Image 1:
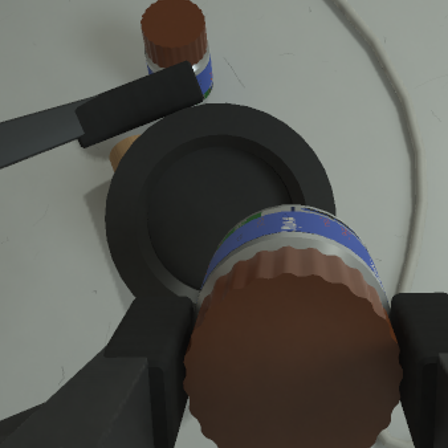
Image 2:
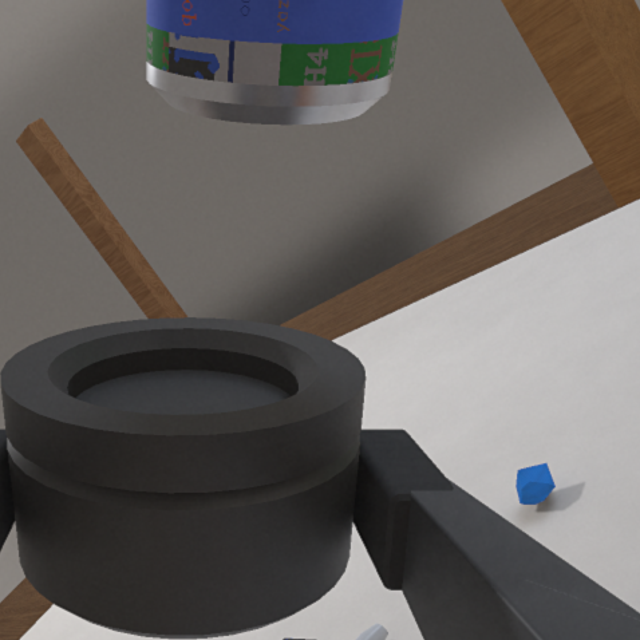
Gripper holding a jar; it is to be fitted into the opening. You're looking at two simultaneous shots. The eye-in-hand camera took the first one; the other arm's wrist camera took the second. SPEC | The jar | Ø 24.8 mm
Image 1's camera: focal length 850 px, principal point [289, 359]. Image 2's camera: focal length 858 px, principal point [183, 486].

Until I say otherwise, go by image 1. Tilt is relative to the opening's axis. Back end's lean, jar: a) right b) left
b

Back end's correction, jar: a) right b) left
a

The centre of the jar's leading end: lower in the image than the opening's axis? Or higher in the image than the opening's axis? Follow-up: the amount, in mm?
lower, 6.2 mm

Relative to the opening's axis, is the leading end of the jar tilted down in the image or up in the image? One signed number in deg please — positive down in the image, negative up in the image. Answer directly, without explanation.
-5
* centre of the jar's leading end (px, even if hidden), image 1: [291, 285]
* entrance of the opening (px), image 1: [222, 223]
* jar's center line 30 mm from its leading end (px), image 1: [292, 357]
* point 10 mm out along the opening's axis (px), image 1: [226, 230]
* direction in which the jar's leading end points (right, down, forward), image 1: [0.00, -0.35, 0.94]
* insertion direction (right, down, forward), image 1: [-0.13, -0.27, 0.95]
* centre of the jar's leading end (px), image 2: [265, 101]
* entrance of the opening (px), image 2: [182, 365]
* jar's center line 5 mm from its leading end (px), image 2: [269, 48]
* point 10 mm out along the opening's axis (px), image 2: [182, 275]
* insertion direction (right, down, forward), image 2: [0.01, 0.90, 0.44]
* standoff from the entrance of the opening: 26.6 mm
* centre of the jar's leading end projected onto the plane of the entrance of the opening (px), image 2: [257, 349]
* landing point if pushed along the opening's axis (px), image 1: [271, 257]

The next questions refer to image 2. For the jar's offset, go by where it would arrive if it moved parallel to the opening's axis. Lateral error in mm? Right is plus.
8.5 mm

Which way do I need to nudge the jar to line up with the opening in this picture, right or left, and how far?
Left, 8.5 mm
